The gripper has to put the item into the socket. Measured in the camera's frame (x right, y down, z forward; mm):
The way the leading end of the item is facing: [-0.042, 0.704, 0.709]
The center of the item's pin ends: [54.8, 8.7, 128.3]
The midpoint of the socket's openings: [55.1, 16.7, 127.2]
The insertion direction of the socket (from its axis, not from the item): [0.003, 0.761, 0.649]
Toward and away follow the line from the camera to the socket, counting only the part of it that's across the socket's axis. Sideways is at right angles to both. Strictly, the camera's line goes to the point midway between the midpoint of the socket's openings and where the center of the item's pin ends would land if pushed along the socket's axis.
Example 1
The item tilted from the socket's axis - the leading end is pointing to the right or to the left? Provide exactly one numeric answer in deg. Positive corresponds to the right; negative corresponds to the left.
-5
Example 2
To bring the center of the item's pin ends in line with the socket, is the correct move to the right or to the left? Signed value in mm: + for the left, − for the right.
-3
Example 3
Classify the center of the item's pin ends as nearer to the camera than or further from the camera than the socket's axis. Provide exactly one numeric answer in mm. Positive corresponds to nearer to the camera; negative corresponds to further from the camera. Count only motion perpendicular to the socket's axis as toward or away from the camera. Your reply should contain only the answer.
-5
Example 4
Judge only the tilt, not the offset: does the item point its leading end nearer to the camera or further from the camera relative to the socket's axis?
further
